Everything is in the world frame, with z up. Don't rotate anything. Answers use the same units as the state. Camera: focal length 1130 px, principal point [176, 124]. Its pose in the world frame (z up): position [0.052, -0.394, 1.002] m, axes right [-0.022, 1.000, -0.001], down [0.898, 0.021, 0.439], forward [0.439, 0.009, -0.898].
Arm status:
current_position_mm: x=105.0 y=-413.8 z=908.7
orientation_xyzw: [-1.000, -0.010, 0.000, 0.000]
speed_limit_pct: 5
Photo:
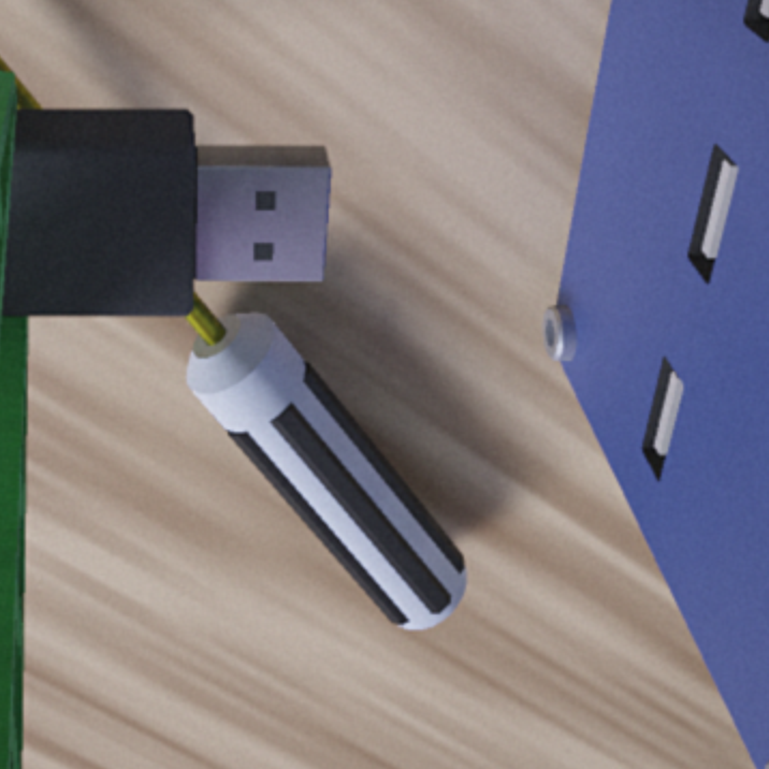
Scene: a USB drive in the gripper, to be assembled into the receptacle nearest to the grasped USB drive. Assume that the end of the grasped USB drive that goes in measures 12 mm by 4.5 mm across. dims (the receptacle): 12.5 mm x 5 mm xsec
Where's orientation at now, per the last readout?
[-1.000, -0.010, 0.000, 0.000]
